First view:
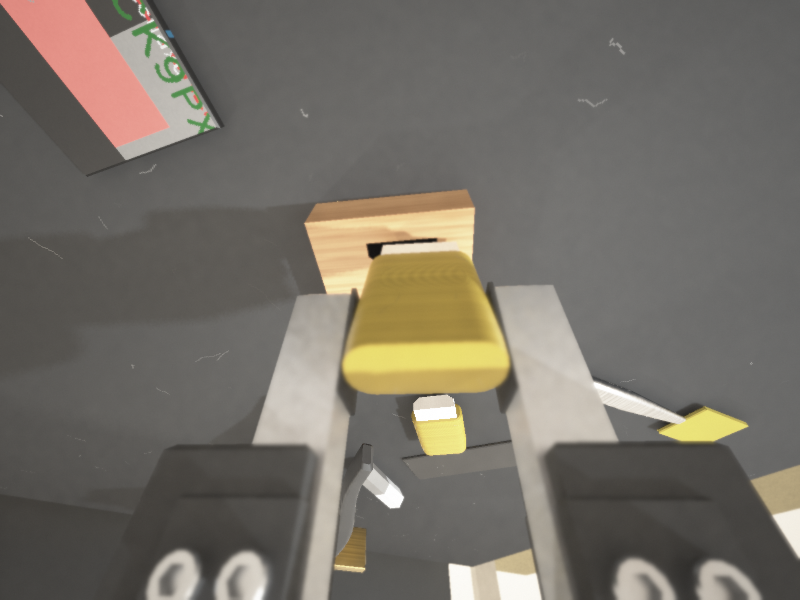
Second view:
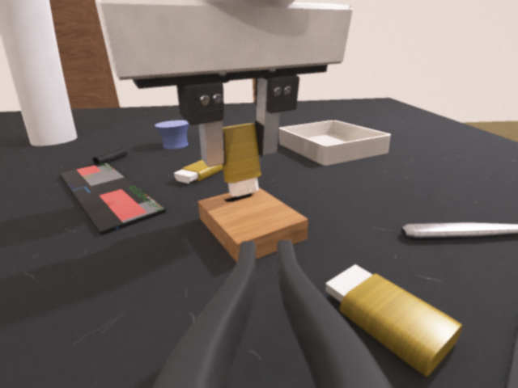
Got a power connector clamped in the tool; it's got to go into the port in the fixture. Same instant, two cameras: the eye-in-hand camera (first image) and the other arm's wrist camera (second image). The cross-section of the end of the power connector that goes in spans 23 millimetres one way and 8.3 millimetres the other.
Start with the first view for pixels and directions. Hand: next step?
Swing the power connector's rear end 8.2° to the far side, pivoting on its tip. Shift the power connector 5.6 mm left. Then guide it straight in.
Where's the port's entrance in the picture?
(402, 252)
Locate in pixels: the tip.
(419, 255)
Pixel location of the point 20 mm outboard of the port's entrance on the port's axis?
(401, 288)
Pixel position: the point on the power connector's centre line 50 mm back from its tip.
(424, 361)
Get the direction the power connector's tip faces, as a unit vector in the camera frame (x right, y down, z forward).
[0.04, -0.51, 0.86]
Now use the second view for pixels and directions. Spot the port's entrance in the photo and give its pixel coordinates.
(239, 197)
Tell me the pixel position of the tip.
(245, 192)
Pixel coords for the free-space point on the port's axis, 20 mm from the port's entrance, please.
(237, 173)
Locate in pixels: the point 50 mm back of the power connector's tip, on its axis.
(236, 128)
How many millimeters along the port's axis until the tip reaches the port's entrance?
2.8 mm
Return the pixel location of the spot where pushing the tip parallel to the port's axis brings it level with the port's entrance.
(245, 196)
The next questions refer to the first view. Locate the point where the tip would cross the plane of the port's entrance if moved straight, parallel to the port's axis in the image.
(419, 250)
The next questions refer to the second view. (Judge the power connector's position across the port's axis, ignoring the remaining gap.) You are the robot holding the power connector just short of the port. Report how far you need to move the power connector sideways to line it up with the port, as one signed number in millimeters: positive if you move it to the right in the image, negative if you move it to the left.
-5.1 mm
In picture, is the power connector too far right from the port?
Yes
